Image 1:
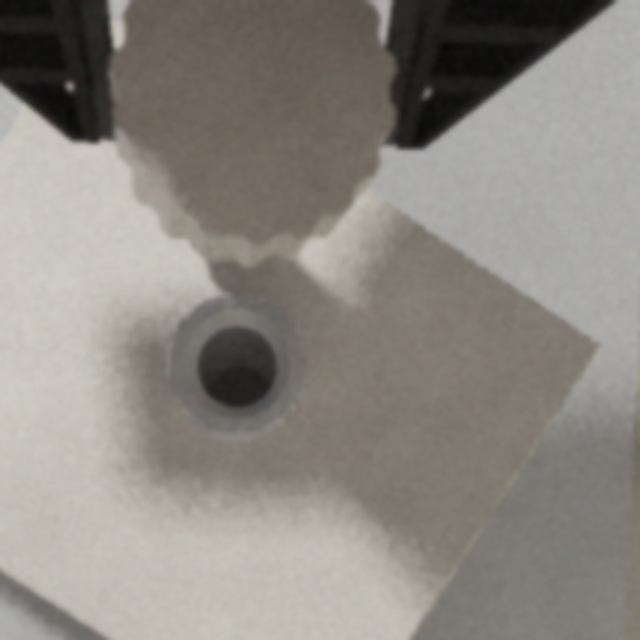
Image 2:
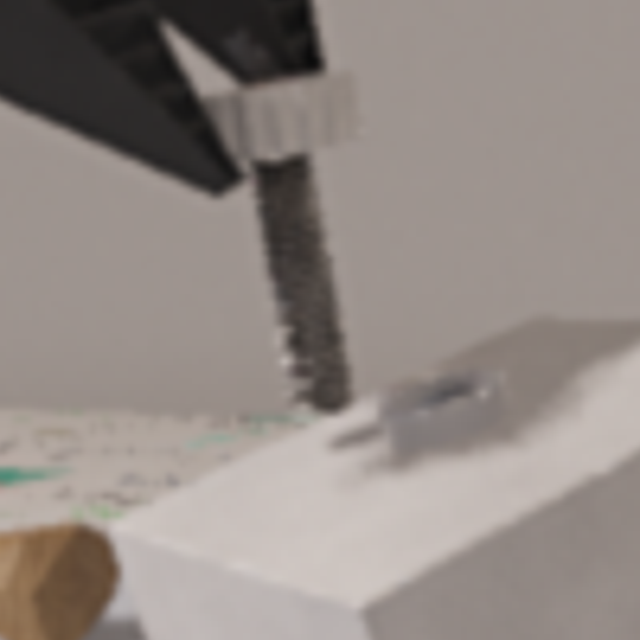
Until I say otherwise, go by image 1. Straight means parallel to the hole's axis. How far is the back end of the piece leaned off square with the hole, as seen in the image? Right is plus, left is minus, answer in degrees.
5°
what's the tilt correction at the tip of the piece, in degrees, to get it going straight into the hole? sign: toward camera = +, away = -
+7°
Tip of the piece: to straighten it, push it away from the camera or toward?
Toward
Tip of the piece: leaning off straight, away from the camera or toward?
Away
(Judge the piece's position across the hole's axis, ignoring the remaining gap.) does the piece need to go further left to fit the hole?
no
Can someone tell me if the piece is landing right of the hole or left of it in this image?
It's landing left of it.
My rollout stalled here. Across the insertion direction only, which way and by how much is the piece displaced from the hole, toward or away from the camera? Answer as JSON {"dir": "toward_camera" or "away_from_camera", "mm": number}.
{"dir": "away_from_camera", "mm": 21.0}
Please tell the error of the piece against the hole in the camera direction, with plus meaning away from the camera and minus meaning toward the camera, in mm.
+21.0 mm
